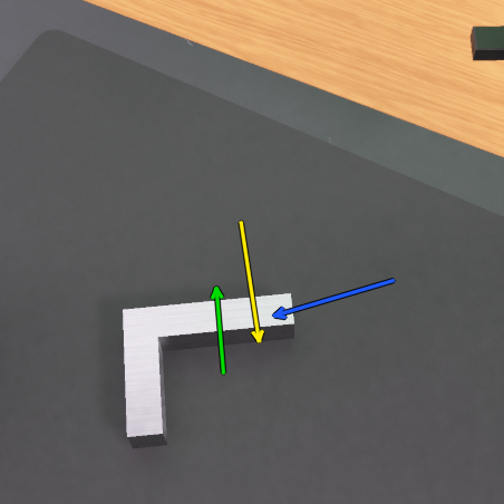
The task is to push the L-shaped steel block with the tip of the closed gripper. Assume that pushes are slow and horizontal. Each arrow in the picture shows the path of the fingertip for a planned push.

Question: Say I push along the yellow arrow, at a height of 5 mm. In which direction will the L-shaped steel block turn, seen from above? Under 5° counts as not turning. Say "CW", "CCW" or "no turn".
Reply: CW

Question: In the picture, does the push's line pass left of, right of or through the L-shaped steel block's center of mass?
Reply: Right of it

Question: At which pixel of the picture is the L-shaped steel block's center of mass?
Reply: (186, 349)

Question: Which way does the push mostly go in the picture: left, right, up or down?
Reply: down
